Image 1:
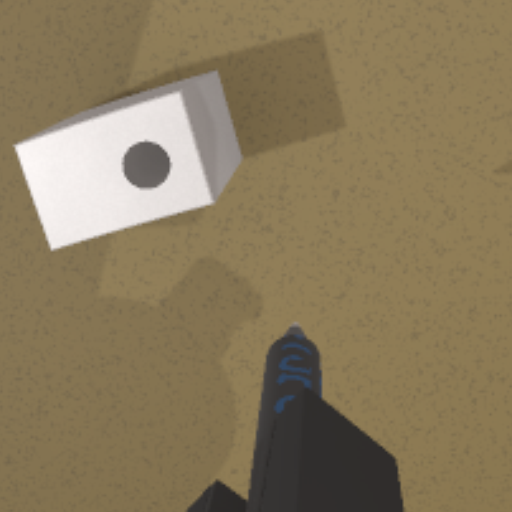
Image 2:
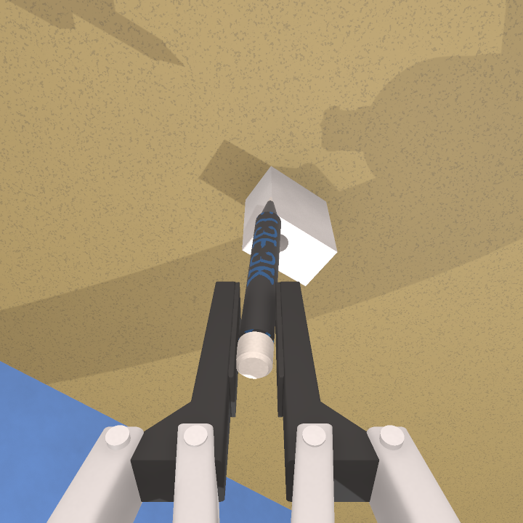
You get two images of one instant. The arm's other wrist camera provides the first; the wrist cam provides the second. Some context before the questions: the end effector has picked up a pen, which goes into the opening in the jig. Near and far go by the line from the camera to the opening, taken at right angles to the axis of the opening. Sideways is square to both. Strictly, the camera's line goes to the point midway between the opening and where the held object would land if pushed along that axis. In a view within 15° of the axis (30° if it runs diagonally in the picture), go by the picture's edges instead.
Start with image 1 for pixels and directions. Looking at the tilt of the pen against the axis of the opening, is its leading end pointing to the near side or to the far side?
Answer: Far side
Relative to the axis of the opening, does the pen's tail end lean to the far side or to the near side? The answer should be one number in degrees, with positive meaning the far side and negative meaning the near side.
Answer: -3
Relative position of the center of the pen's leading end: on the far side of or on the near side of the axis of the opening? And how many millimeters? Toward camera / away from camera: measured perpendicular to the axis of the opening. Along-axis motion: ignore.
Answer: Far side, 5.1 mm
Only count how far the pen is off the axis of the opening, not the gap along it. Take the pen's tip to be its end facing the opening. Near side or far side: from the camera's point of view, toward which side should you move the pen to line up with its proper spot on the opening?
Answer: Near side
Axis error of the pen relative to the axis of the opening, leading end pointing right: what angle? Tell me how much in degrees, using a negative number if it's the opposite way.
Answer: -1
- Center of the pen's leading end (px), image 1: (295, 323)
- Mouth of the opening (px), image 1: (146, 165)
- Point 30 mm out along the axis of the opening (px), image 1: (112, 195)
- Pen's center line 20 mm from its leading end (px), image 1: (293, 361)
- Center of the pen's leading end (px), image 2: (270, 197)
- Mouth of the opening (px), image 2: (277, 243)
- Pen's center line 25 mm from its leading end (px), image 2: (267, 230)
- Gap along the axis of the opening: 34.1 mm
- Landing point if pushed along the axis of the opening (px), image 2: (270, 163)
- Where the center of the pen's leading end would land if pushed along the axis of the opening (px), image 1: (303, 270)
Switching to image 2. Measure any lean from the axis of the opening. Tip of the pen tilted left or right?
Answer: Right
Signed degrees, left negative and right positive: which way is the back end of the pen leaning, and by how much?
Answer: -3°
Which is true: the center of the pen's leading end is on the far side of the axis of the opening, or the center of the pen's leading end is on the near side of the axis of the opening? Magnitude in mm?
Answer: Near side, 43.4 mm
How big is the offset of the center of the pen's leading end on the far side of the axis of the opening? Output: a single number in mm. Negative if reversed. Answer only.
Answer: -43.4
